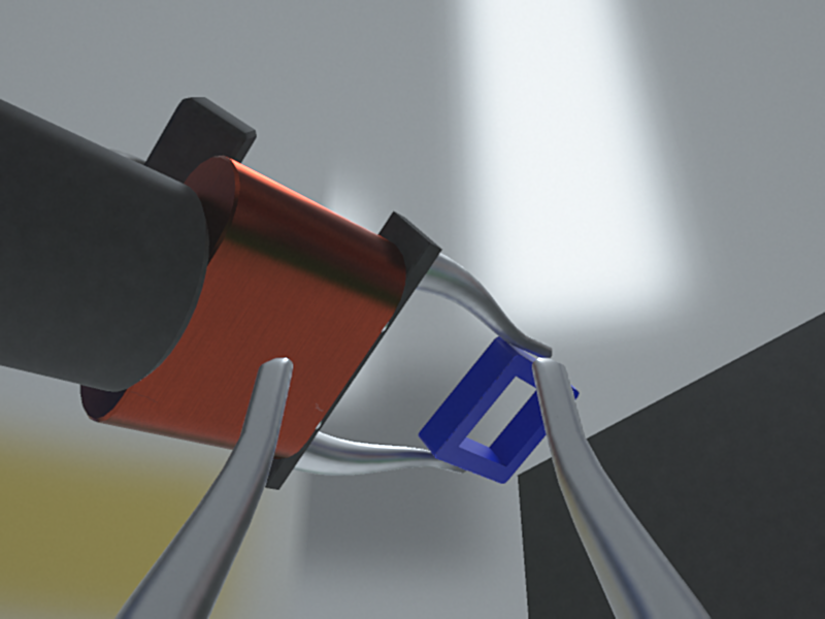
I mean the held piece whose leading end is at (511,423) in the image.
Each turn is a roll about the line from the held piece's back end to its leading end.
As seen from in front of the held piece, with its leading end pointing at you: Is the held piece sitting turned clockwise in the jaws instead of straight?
Yes
